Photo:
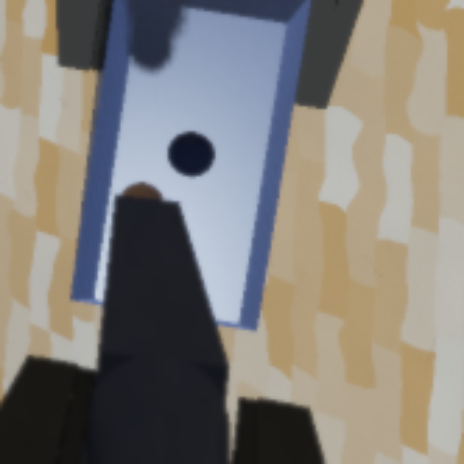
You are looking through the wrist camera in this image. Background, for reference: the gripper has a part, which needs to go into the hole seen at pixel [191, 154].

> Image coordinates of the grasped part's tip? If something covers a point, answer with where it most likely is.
(141, 206)

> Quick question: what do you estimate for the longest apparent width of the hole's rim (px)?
48 px

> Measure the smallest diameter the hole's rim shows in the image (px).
45 px

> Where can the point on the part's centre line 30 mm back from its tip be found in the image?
(154, 408)

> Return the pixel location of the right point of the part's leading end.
(165, 206)

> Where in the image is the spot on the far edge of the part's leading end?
(140, 231)

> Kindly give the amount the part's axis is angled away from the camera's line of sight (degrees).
24°

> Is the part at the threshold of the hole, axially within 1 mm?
no

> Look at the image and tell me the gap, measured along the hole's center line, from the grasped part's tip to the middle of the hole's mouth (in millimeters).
10.8 mm

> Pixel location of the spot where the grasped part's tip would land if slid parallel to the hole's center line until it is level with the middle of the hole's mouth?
(144, 137)

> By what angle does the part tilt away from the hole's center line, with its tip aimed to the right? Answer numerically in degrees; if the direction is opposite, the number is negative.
-3

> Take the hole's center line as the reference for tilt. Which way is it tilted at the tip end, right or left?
left

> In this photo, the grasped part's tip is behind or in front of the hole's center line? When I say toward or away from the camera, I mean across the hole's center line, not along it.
in front

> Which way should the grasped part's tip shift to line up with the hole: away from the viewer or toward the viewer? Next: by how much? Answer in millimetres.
away, 1.6 mm

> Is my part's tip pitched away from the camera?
Yes.

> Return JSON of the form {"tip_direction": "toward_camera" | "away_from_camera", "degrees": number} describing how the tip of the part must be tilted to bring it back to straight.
{"tip_direction": "toward_camera", "degrees": 10}
